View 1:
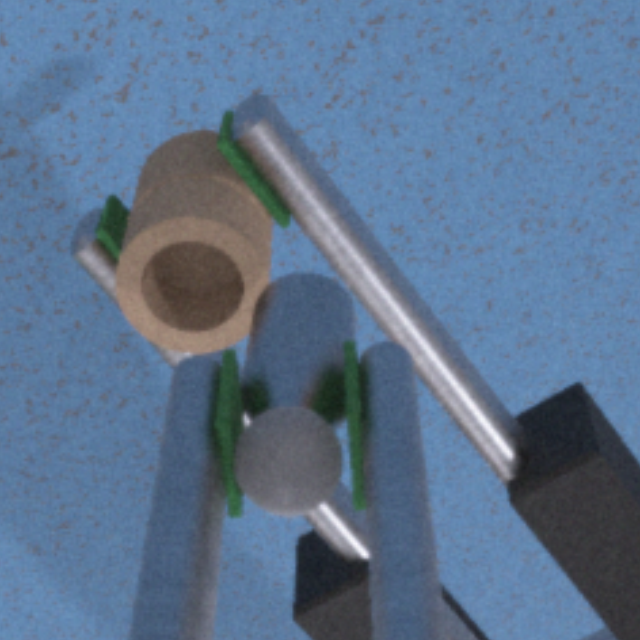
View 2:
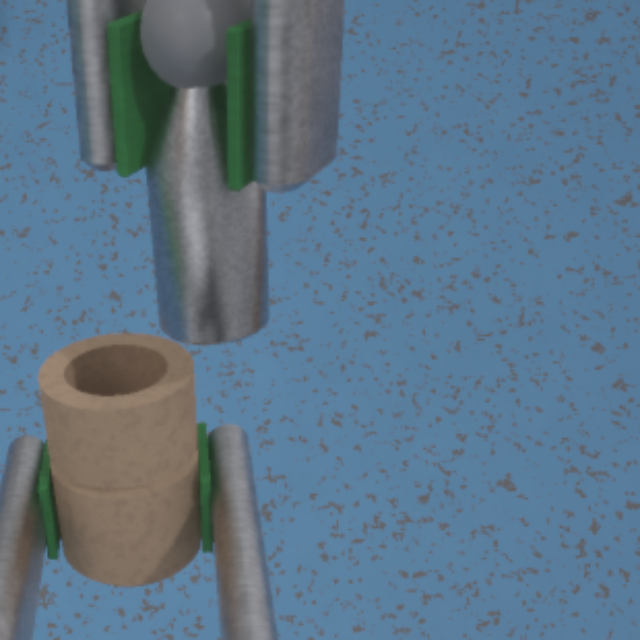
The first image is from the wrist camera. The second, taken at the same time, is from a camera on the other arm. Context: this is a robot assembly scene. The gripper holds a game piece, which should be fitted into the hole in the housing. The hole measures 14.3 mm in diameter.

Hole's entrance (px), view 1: (192, 287)
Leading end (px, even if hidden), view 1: (304, 316)
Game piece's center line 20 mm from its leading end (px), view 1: (295, 396)
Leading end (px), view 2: (214, 323)
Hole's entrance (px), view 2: (115, 369)
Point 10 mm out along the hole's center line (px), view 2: (109, 302)
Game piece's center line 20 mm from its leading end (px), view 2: (204, 159)
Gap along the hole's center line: 10.0 mm
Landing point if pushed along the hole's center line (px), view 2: (216, 393)
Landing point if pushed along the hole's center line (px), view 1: (305, 279)

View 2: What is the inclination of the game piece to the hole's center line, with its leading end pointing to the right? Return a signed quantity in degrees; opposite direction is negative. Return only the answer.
1

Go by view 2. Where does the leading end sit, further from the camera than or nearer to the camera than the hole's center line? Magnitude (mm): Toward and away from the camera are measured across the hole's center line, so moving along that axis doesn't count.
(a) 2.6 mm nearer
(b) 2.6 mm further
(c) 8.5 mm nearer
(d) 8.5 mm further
c

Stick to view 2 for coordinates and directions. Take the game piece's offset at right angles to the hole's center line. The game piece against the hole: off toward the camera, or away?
toward the camera

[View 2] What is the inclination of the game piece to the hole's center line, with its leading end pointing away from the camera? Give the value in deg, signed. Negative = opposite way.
-3

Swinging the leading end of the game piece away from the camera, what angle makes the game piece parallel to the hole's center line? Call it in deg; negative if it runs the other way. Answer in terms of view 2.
3

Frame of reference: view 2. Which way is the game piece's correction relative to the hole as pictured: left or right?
Left

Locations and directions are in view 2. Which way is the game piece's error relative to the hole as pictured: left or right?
Right
